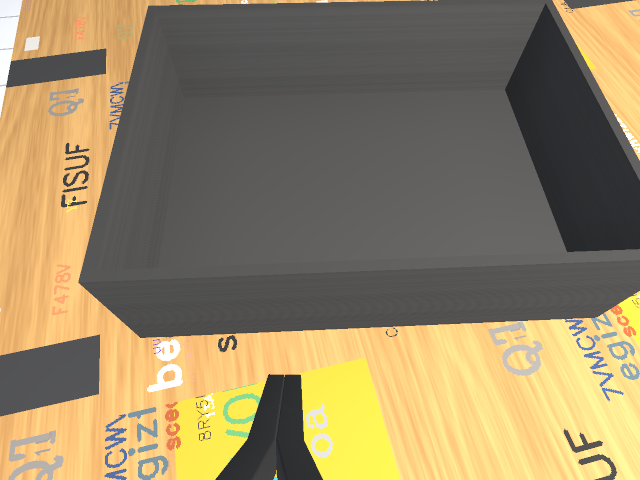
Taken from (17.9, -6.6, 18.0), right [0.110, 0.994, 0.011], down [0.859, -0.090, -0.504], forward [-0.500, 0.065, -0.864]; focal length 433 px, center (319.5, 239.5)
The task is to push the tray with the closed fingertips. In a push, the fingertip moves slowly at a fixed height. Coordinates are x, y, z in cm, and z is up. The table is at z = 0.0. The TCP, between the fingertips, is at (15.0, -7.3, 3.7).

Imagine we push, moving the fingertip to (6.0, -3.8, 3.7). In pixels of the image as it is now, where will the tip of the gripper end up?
(351, 162)

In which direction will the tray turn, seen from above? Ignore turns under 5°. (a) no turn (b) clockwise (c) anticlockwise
a

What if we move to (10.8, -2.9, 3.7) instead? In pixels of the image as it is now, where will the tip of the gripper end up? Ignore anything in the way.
(393, 259)

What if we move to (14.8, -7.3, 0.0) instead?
(290, 404)
